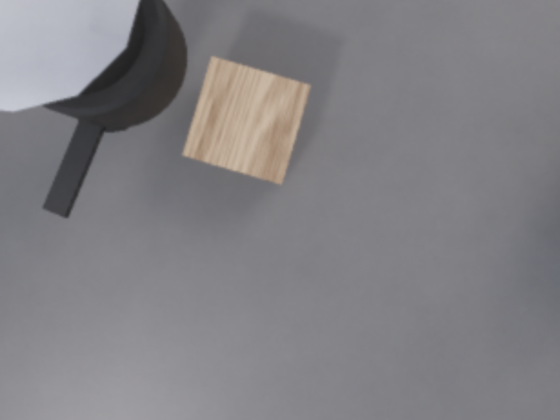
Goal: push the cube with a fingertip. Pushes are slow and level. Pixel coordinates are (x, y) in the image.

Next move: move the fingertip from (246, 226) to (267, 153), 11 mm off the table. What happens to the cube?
It slides, and turns counterclockwise by about 25° (seen from above).
